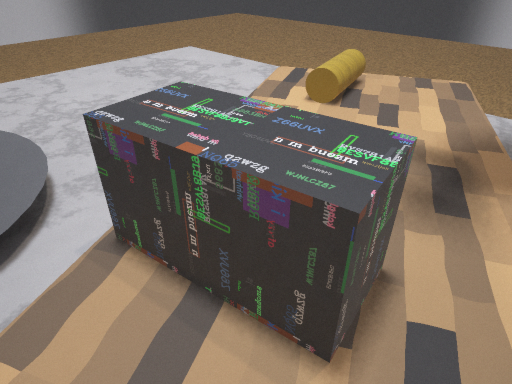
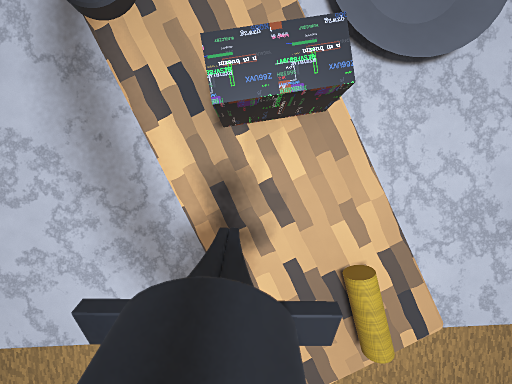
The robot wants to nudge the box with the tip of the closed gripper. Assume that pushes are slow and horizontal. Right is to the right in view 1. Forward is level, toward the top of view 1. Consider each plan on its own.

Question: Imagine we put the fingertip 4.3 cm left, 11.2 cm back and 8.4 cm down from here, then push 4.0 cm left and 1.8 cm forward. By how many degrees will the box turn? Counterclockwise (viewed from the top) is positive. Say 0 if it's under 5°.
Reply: 0

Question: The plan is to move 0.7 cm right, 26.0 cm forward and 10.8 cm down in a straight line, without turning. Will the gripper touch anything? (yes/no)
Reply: yes
